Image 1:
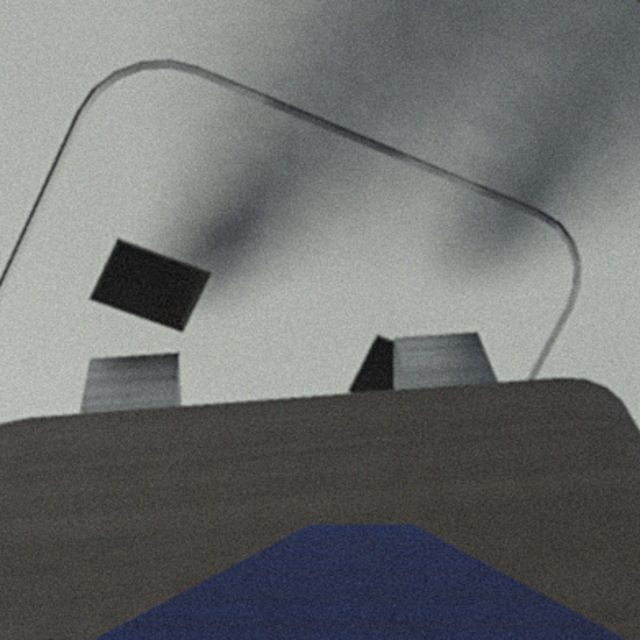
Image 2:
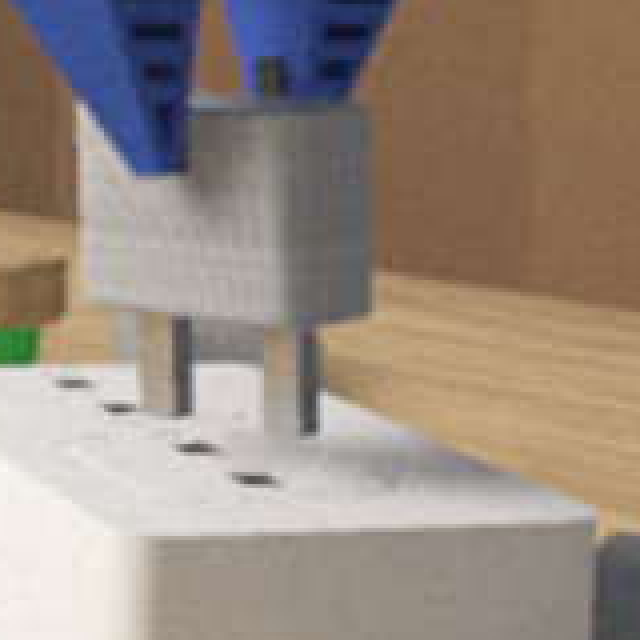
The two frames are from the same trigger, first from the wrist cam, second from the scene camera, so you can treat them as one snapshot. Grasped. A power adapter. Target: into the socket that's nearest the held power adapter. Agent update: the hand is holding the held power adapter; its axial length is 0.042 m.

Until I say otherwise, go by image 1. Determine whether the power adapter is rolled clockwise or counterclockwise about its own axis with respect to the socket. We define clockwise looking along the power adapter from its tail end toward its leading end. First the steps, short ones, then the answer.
Across its leading end, its midline runs from (92, 378) to (475, 351)
Matched to the socket, that would run from (107, 300) to (453, 422)
So it's rolled about 26° counterclockwise
Answer: counterclockwise
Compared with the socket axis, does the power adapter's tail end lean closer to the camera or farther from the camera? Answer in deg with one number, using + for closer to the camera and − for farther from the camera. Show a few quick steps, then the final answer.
If it were straight, the power adapter would be seen about 31° from end-on
It's seen about 35° from end-on
Its tail end leans 35 - 31 = 4° farther from the camera, so its leading end points closer to the camera
Answer: -4
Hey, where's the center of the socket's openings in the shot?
(281, 333)
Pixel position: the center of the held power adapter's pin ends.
(288, 364)
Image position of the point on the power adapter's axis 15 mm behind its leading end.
(304, 511)
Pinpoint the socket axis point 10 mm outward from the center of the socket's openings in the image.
(293, 406)
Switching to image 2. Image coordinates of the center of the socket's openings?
(225, 463)
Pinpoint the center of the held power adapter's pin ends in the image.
(228, 426)
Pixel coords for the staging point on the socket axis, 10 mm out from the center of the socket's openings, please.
(228, 387)
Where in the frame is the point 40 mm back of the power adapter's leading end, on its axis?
(220, 118)
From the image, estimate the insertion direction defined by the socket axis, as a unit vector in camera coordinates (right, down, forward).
[-0.04, 1.00, 0.06]
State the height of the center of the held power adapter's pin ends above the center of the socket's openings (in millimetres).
4.9 mm
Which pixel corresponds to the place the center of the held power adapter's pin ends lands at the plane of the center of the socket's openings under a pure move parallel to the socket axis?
(226, 463)
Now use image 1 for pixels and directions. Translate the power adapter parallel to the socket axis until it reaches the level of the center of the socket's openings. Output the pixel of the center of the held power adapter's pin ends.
(282, 330)
